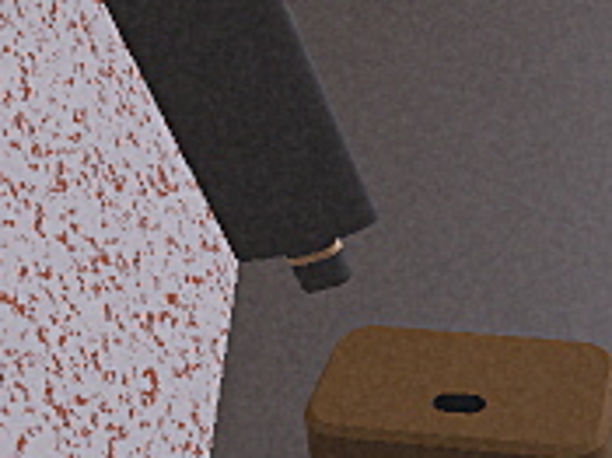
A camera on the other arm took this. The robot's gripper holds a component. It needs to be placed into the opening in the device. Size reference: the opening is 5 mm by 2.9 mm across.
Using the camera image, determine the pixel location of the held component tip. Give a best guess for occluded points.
[327, 281]
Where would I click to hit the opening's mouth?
[459, 403]
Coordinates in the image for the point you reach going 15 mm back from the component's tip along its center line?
[259, 136]
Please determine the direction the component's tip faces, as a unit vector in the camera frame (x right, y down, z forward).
[0.30, 0.78, 0.55]
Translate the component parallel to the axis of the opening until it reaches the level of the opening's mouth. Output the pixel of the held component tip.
[340, 397]
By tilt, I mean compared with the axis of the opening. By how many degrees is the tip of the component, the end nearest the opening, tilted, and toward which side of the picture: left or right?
17° to the right
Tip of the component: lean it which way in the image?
Left
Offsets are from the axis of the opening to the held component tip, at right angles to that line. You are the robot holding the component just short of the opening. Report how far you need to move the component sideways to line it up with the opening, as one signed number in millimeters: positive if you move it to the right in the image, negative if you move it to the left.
+11 mm
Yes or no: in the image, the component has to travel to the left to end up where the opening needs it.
No
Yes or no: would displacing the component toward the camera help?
Yes
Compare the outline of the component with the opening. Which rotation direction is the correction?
Clockwise
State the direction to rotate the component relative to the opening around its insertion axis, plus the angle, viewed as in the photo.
clockwise, 10°
